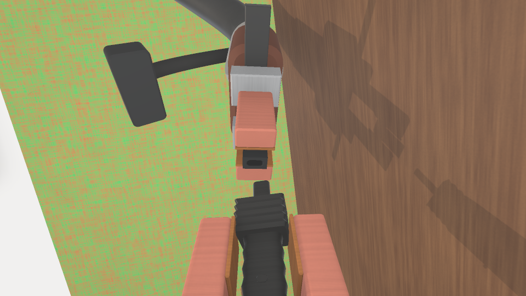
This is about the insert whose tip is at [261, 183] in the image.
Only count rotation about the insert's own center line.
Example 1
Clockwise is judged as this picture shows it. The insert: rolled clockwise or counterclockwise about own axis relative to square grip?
Counterclockwise
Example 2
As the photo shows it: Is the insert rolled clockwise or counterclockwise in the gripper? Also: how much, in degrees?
Counterclockwise, 9.0 deg
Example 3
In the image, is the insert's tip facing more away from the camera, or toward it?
Away
